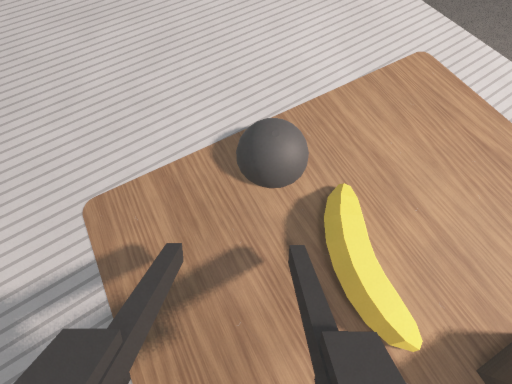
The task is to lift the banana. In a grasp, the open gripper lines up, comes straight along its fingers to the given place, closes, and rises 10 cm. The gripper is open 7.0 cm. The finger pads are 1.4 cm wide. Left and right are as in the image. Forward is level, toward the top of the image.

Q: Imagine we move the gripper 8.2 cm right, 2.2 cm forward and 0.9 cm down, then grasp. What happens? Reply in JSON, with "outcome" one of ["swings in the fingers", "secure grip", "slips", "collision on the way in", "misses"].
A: {"outcome": "secure grip"}

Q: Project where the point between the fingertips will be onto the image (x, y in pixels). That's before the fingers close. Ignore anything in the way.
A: [348, 223]

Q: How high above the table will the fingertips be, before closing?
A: 1.3 cm
